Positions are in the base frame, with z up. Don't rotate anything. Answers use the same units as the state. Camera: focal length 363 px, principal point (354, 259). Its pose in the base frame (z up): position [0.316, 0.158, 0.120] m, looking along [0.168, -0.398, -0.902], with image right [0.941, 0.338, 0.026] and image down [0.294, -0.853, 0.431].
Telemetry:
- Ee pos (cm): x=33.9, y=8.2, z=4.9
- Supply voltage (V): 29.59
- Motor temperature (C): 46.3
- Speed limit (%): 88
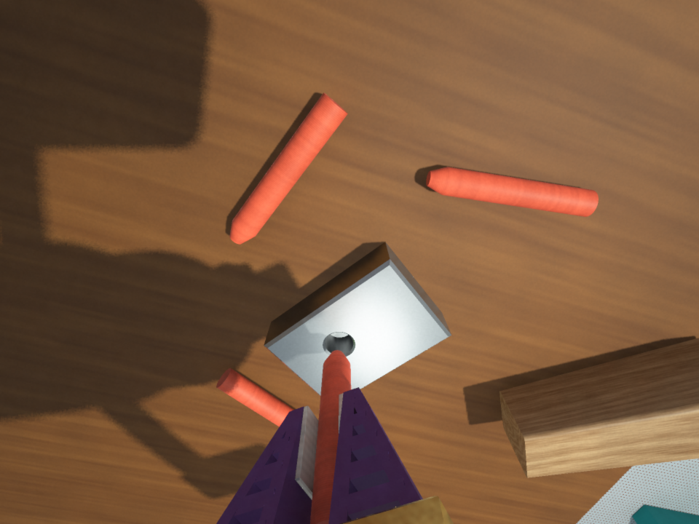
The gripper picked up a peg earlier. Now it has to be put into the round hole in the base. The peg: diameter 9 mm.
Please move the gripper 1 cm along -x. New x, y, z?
x=32.9, y=8.2, z=4.9

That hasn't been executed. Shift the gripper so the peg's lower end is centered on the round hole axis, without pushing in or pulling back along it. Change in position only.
x=0.1, y=-0.1, z=0.0
